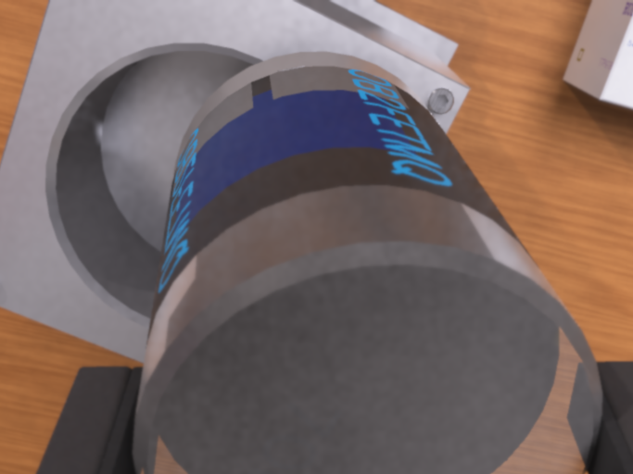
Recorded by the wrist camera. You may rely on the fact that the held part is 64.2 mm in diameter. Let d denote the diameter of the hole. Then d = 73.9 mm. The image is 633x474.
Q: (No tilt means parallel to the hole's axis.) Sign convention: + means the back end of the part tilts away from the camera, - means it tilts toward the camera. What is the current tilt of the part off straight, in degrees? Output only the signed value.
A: +5

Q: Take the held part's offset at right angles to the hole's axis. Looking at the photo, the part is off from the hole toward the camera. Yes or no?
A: Yes

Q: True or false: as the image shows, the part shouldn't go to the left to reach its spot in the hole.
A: False

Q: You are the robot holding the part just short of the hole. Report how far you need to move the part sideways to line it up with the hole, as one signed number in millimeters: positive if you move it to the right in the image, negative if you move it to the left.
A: -25 mm

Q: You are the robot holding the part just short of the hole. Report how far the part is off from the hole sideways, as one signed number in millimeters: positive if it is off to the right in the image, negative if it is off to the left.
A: +25 mm

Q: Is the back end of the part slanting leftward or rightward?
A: It slants rightward.
